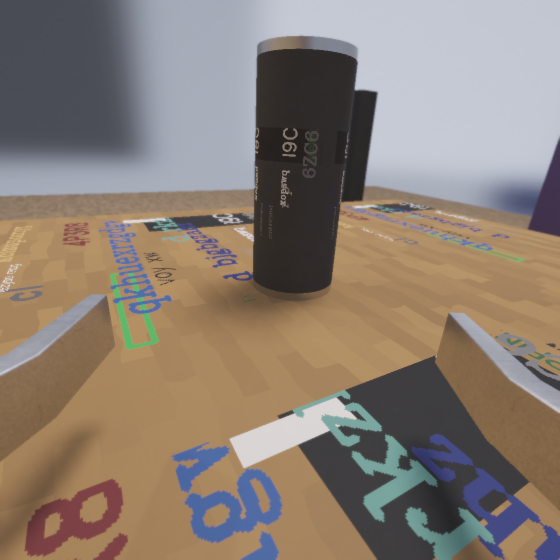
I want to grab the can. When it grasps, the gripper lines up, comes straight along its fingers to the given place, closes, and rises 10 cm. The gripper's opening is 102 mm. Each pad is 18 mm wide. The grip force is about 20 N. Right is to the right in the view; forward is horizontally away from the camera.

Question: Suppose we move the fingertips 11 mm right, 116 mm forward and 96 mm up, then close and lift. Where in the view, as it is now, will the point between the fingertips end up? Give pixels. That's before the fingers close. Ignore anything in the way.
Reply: (308, 52)

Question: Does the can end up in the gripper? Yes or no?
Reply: Yes

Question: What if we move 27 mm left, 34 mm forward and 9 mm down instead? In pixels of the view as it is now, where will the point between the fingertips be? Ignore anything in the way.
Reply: (210, 303)

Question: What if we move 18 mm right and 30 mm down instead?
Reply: (324, 406)

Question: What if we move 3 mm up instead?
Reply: (277, 321)
